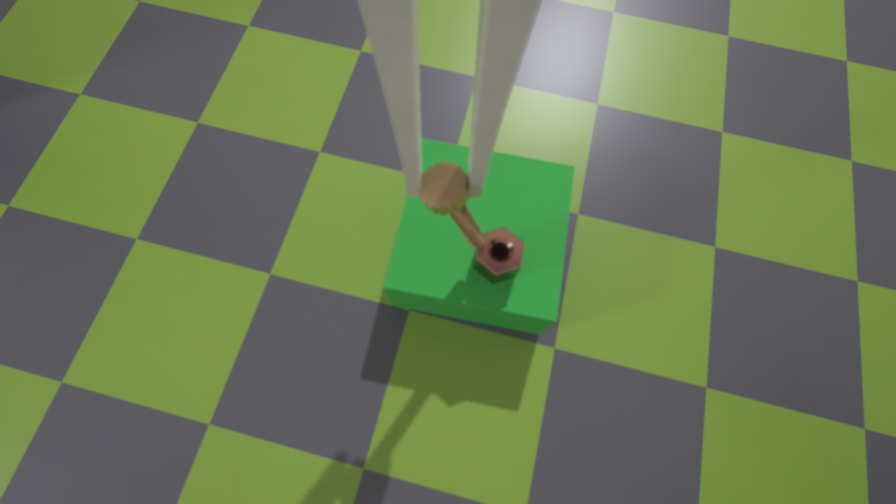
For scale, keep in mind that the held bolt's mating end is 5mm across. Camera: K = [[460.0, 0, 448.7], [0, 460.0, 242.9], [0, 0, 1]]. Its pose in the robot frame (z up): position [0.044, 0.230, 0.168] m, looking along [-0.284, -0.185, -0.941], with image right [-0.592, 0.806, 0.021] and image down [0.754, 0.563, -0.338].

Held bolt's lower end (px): (477, 241)
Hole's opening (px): (500, 249)
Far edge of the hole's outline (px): (503, 241)
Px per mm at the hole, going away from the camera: 3.1
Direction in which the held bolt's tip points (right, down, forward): [0.28, 0.34, 0.90]
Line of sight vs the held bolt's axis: 24°
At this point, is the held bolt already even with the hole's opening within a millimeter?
Yes
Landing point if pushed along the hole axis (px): (477, 242)
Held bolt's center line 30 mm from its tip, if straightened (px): (487, 198)
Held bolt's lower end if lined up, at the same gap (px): (500, 249)
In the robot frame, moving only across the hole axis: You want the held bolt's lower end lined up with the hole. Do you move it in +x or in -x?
-x
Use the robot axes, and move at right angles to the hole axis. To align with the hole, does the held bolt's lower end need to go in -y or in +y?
+y
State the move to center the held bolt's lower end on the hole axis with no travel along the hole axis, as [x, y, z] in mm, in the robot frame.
[-2.2, 6.9, 0.0]
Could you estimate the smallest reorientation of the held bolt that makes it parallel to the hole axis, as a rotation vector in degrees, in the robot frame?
[-14, -9, 0]
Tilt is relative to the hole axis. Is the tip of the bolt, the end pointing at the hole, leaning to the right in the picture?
Yes
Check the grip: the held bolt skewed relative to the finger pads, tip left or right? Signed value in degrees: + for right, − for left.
17
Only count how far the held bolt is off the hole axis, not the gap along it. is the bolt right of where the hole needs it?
no
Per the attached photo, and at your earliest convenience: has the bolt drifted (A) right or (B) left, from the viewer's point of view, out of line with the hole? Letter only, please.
B
